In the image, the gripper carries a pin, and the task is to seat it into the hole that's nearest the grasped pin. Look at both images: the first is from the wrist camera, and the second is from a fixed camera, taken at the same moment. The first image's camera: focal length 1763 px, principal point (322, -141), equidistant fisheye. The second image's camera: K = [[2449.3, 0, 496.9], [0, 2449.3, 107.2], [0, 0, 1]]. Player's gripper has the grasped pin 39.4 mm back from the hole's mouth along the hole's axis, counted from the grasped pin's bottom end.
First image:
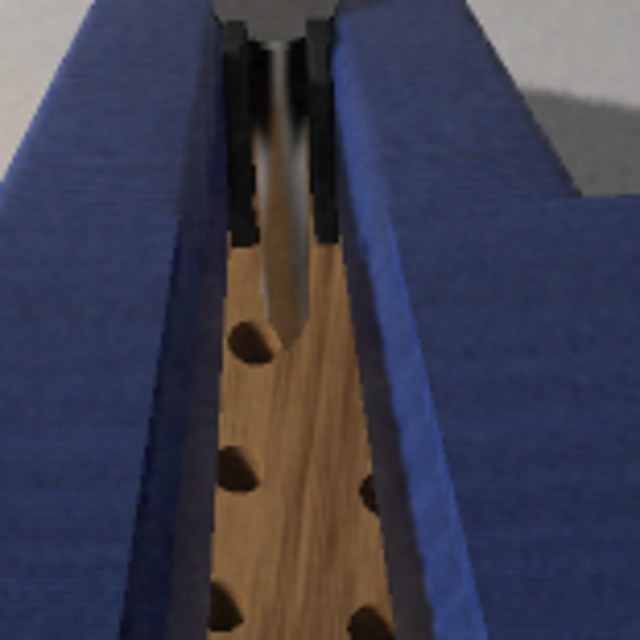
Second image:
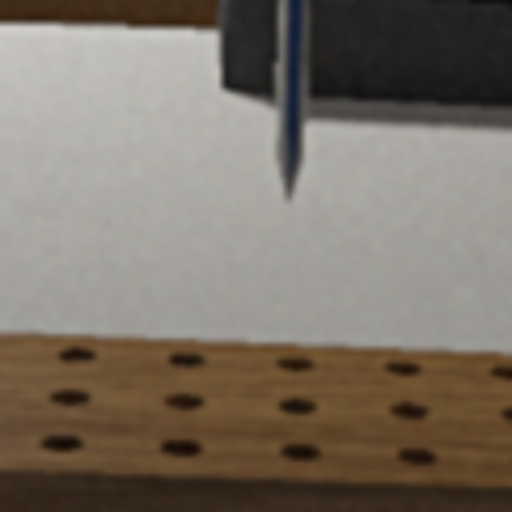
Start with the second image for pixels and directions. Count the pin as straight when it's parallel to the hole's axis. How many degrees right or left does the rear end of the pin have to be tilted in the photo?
2° right.
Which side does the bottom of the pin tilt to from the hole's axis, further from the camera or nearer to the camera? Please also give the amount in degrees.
Nearer, 11 degrees
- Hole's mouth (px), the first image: (237, 469)
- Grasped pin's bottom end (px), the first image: (288, 347)
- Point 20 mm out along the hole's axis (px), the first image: (260, 397)
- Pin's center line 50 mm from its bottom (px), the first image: (277, 70)
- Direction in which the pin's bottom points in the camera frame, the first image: [0.01, 0.73, 0.68]
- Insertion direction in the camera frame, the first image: [-0.18, 0.72, 0.67]
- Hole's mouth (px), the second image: (297, 406)
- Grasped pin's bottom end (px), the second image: (288, 201)
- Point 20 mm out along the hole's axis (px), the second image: (304, 303)
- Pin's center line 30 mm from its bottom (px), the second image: (293, 33)
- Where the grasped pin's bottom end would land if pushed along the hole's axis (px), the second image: (275, 407)
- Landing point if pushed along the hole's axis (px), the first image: (239, 496)
